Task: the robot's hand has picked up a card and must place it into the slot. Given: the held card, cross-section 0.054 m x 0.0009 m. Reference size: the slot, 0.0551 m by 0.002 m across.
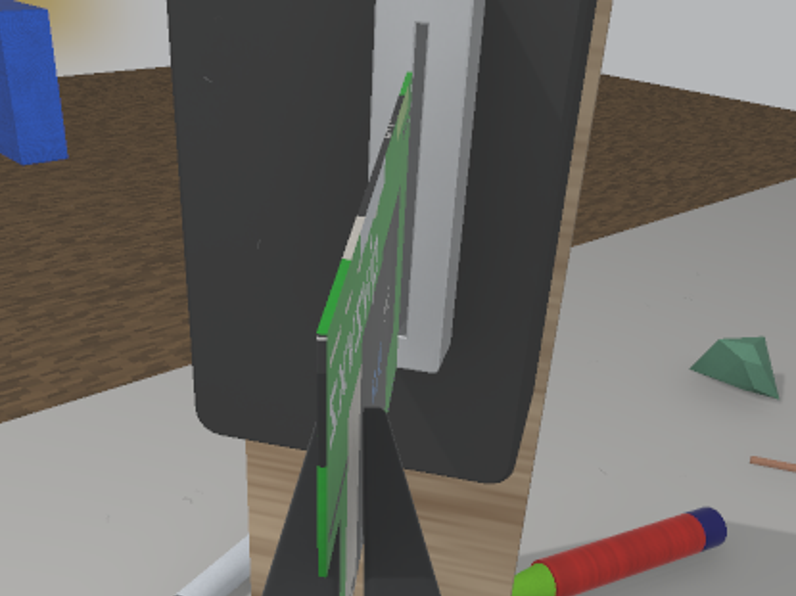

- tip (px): (401, 233)
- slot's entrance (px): (410, 194)
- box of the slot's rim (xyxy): [395, 26, 427, 335]
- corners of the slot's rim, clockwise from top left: (415, 26), (427, 27), (405, 335), (395, 333)
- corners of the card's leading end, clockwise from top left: (406, 80), (412, 81), (397, 359), (392, 358)
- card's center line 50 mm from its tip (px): (366, 383)
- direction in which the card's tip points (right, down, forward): [0.14, -0.60, 0.79]
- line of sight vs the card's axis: 23.1 degrees
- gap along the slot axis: 5.1 mm
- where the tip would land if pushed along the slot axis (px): (407, 225)
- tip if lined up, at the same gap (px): (403, 202)
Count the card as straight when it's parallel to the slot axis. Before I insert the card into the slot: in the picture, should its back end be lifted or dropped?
Lifted
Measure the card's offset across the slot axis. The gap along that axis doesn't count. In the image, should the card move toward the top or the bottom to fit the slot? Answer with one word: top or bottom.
top
